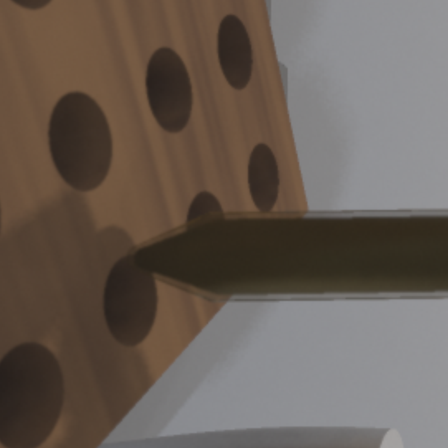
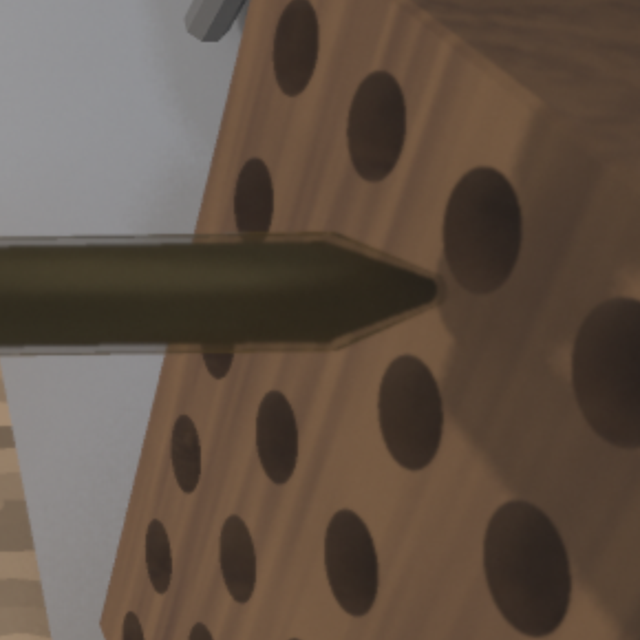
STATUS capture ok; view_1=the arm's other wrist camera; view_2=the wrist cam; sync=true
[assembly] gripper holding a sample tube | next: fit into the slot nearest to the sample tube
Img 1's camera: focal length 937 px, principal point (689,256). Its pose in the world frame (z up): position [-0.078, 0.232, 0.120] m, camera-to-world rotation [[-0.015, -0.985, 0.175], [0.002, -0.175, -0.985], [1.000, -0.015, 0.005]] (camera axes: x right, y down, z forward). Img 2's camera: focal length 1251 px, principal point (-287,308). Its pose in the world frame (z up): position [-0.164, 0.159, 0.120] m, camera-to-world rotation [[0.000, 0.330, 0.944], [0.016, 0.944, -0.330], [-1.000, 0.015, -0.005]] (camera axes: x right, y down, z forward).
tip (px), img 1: (133,258)
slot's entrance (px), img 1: (131,300)
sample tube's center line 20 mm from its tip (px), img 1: (299,255)
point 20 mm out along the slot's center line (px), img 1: (293,298)
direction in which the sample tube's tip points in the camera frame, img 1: [-1.00, 0.01, -0.01]
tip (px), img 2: (438,290)
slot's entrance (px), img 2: (480,230)
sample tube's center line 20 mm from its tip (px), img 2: (218,293)
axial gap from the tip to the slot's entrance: 2.0 mm
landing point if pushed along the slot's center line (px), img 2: (460,289)
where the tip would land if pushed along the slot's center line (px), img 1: (116,258)
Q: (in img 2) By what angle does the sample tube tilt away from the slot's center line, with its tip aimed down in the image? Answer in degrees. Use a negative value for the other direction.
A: 0
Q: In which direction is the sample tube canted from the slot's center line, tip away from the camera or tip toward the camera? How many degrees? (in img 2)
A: 0°
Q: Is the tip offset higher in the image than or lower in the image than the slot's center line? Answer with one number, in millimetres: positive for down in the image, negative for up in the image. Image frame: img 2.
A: 5.3
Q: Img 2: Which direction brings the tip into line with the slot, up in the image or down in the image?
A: up
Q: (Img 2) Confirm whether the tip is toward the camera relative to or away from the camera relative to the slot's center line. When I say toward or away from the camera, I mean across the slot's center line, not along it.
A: away
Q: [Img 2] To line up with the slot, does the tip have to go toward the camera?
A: yes
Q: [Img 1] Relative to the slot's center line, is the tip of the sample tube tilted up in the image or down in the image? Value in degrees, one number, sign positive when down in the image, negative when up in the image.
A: 0
